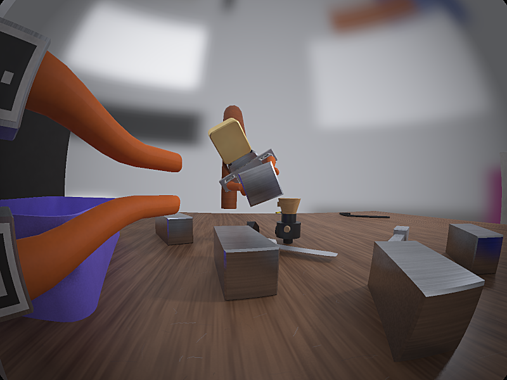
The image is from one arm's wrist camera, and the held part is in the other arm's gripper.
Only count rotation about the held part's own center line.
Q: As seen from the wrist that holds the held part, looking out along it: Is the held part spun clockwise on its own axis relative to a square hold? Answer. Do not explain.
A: no
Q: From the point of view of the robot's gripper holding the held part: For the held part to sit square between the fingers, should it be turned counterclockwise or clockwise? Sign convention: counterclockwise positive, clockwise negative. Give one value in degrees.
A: -12
